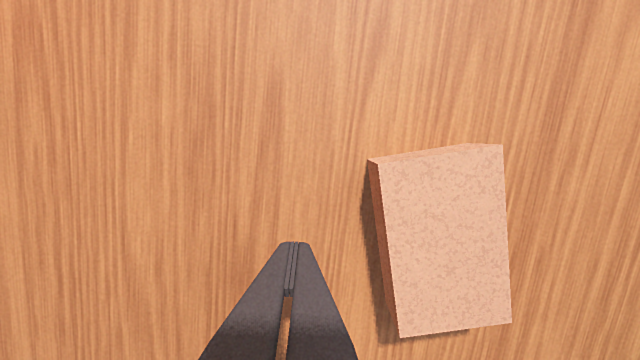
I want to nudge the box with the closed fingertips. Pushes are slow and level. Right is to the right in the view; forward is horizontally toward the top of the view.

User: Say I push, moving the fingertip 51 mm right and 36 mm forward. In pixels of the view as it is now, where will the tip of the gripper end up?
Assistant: [428, 153]

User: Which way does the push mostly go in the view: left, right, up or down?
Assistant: right

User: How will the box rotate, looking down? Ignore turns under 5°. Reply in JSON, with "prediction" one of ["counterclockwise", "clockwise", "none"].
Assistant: {"prediction": "clockwise"}
